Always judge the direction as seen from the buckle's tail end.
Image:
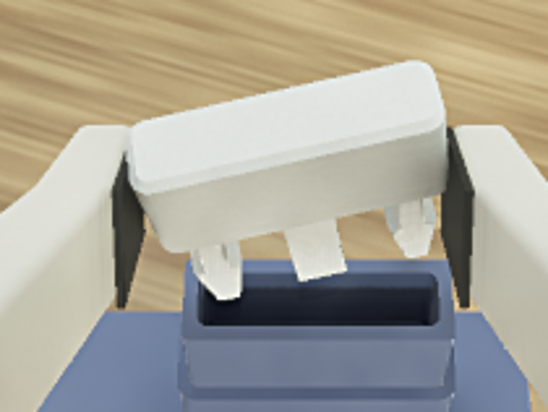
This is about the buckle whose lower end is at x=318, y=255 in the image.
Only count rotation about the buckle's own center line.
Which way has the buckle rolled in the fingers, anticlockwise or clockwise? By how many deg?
anticlockwise, 10 deg
